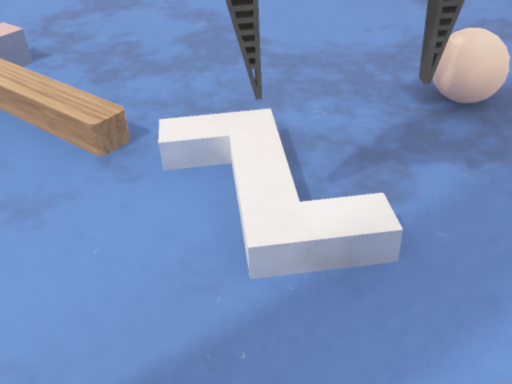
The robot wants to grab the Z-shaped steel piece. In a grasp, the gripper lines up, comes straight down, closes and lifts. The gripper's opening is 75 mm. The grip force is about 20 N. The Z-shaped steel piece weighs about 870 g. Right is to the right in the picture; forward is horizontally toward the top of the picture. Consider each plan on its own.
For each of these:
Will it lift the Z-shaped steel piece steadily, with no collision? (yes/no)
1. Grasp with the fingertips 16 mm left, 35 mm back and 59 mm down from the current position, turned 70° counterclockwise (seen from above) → no
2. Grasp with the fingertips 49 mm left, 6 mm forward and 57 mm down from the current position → yes
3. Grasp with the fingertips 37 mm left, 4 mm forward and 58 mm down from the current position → yes
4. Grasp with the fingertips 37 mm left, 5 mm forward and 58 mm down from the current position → yes
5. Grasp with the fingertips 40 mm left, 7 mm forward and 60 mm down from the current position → yes
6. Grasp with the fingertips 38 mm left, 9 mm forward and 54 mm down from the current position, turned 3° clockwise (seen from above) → yes
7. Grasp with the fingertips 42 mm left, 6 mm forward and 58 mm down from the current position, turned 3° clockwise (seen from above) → yes
